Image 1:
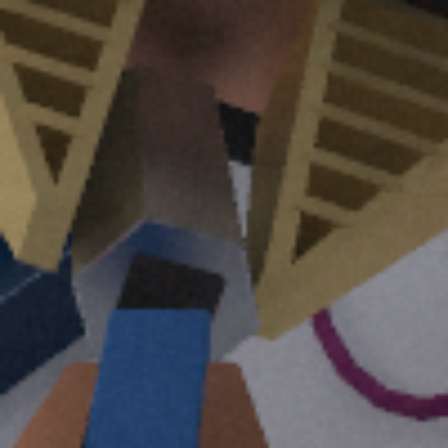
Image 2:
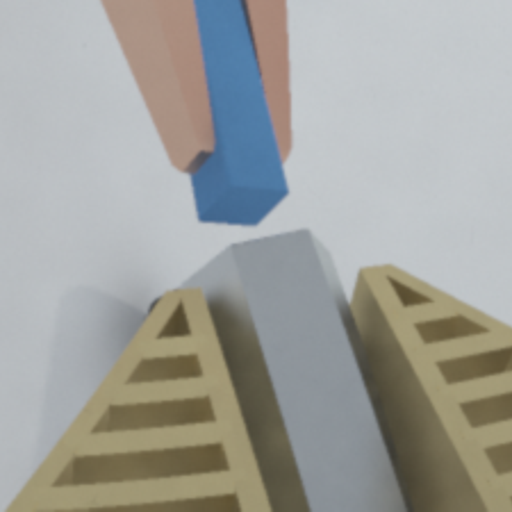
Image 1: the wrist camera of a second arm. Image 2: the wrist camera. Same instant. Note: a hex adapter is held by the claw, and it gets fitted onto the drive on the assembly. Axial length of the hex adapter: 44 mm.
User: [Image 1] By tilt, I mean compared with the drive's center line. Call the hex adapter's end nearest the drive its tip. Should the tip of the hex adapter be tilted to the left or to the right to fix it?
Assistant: The tip should be tilted to the left.
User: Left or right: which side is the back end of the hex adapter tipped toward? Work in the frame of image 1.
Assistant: Left
